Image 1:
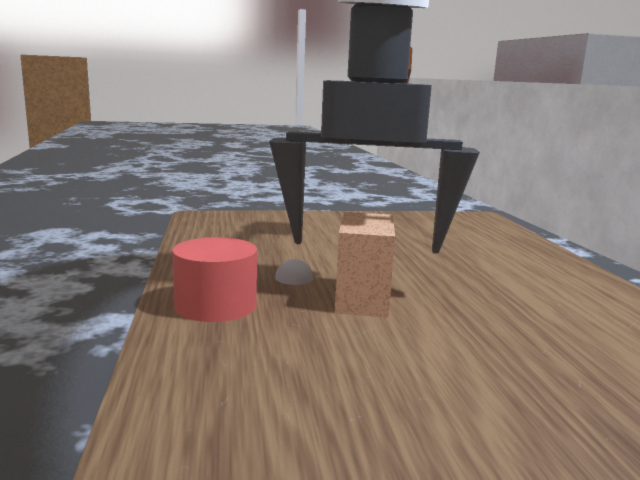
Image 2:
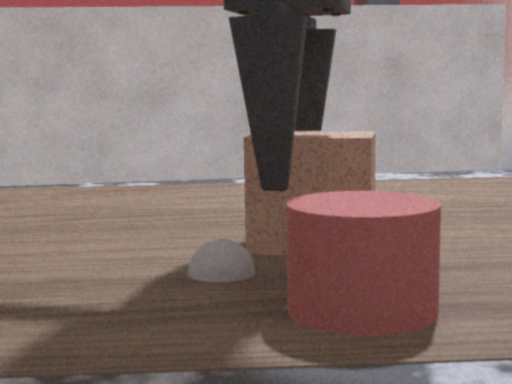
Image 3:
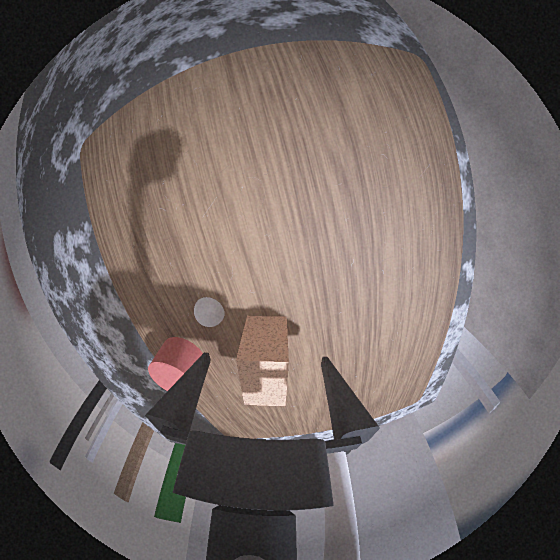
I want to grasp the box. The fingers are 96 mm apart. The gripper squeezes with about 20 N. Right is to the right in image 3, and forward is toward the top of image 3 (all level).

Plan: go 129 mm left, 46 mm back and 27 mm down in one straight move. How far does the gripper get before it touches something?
About 33 mm
